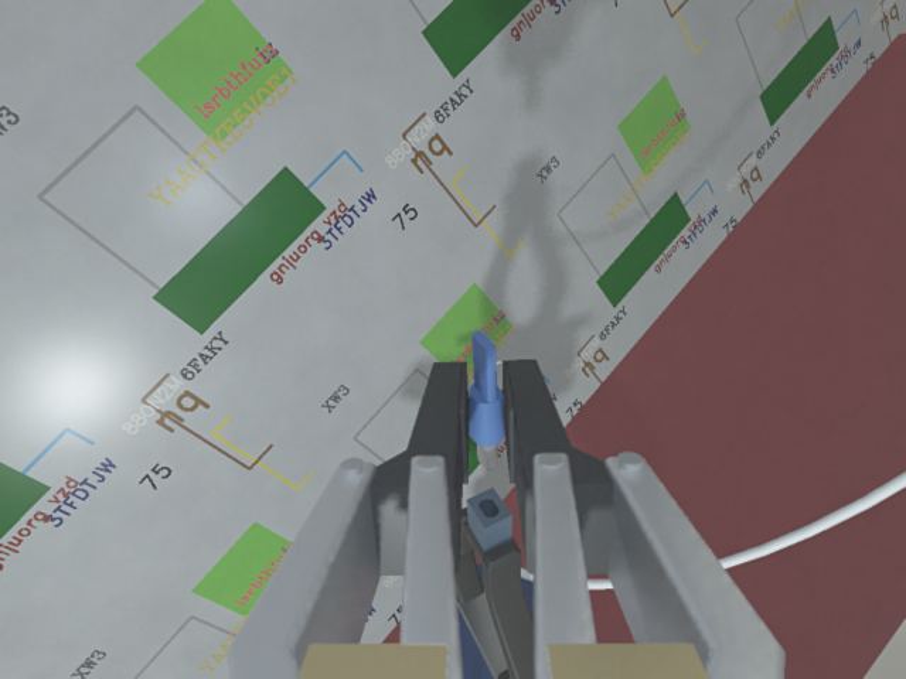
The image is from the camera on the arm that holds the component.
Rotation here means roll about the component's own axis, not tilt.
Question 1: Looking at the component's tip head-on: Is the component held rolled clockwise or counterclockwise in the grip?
Clockwise
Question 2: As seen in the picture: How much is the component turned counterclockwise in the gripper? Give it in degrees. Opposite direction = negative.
28
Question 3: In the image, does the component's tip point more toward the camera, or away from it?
Away
